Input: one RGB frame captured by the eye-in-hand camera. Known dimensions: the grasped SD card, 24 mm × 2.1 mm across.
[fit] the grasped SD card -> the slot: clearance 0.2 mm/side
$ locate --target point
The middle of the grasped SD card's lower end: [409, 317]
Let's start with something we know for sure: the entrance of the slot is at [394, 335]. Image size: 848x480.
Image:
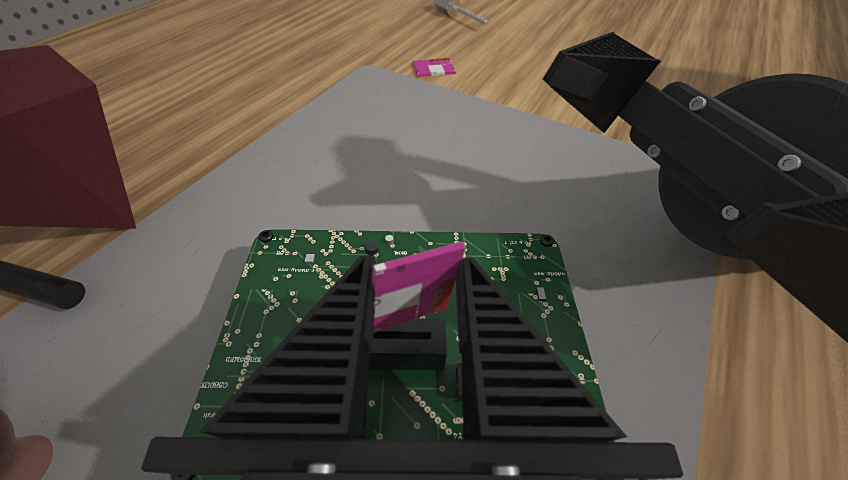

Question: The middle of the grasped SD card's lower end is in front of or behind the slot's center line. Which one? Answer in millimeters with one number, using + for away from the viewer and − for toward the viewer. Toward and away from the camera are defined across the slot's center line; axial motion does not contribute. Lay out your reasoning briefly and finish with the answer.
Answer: Bottom at [409, 317], slot at [394, 335]
Gap along the axis ≈ 12.1 mm
Pushed straight in, it lands at [409, 335]
Its miss has a component of 1.3 px toward the viewer
Scale that way ≈ 2.79 px/mm
Offset = 1.3 / 2.79 = 0.5 mm
Answer: -0.5

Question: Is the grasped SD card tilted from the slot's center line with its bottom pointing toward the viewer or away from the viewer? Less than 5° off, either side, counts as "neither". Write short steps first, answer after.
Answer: If it were straight, the grasped SD card would be seen about 29° from end-on
It's seen about 28° from end-on
Its tail end leans 29 - 28 = 1° toward the viewer, so its bottom points away from the viewer
Answer: neither

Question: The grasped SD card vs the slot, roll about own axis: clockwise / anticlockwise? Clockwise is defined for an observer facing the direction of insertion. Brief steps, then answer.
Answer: Across its bottom, its midline runs from [372, 329] to [444, 306]
Matched to the slot, that would run from [370, 315] to [448, 319]
So it's rolled about 23° anticlockwise
Answer: Anticlockwise

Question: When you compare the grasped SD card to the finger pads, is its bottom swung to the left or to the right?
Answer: Left

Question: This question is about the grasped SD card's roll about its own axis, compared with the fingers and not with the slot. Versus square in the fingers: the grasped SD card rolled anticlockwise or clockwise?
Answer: Anticlockwise

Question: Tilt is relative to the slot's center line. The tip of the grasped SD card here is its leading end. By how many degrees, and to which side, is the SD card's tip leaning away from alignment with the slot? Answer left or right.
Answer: 5 degrees, left

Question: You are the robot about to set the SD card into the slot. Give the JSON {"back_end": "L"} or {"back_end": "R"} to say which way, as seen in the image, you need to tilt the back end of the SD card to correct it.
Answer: {"back_end": "L"}
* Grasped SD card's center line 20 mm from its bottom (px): [416, 282]
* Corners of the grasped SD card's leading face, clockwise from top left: [371, 326], [443, 303], [446, 308], [373, 332]
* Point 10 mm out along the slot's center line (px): [393, 320]
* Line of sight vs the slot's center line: 26°
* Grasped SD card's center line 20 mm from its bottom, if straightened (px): [409, 281]
